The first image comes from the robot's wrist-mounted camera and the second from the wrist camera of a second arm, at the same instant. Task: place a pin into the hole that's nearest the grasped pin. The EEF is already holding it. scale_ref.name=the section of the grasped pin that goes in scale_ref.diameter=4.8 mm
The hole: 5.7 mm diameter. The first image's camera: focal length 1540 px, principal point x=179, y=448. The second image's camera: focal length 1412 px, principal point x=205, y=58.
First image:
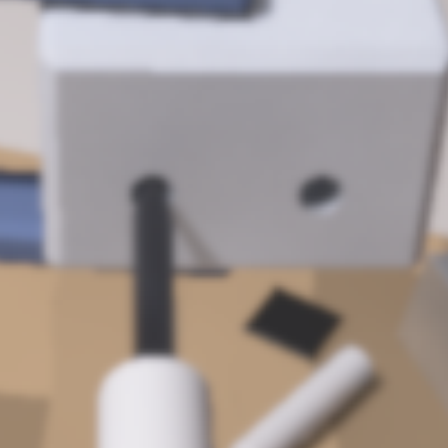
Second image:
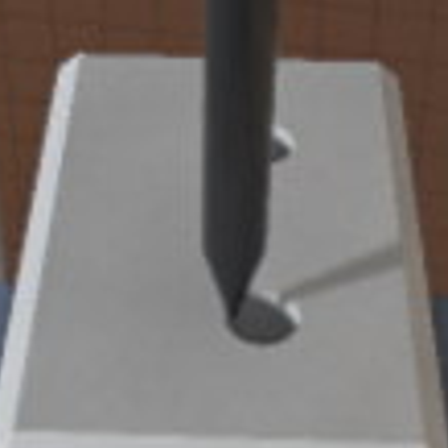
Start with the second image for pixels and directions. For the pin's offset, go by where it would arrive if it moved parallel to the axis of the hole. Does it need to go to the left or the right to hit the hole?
right
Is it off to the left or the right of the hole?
left
